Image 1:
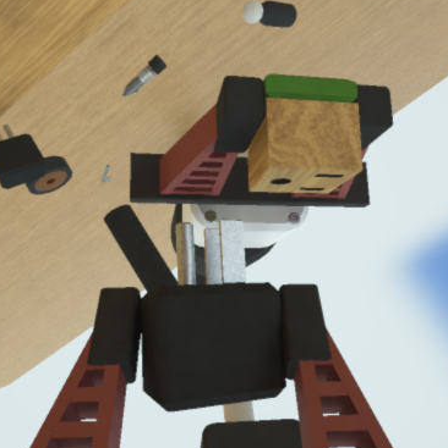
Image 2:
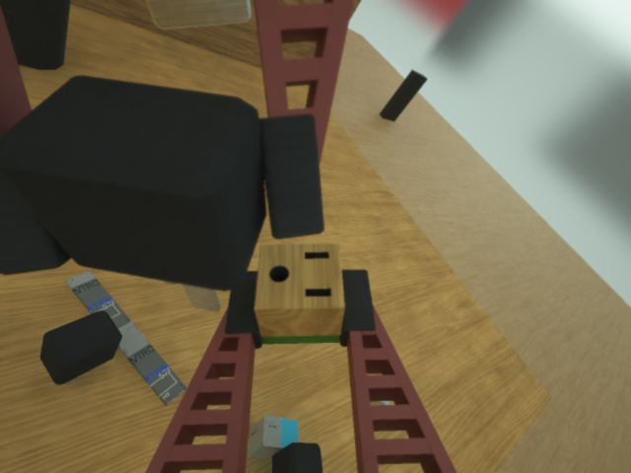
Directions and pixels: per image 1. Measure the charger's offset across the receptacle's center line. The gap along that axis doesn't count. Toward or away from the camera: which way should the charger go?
Toward the camera
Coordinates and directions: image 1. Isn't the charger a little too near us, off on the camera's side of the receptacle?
No
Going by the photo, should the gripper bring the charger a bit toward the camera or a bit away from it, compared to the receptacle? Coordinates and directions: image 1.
A bit toward the camera, 2.4 mm.
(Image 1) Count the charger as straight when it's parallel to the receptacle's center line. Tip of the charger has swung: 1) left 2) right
1
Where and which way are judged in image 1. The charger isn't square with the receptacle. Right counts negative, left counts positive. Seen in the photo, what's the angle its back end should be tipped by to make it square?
2°
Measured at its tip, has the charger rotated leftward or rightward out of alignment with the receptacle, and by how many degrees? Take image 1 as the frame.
Leftward, 2°
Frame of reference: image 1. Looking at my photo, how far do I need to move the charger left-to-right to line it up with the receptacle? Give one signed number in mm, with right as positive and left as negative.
+26.8 mm
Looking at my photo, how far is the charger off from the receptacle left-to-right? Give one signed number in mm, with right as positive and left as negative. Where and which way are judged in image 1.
-26.8 mm
